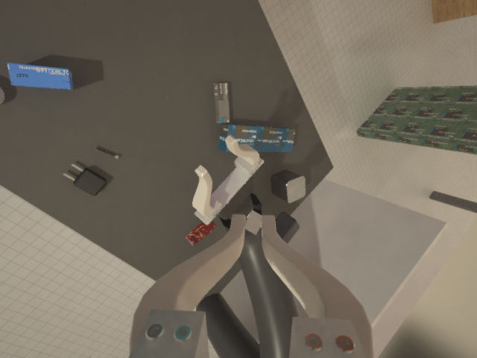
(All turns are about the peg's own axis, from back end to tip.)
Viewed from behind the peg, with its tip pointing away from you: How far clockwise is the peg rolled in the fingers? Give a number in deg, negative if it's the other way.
28.1

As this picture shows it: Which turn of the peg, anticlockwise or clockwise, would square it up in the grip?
Anticlockwise

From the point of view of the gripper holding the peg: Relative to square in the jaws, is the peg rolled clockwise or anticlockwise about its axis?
Clockwise

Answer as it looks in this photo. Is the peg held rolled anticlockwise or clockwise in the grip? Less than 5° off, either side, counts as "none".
Clockwise

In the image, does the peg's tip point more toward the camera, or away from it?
Away
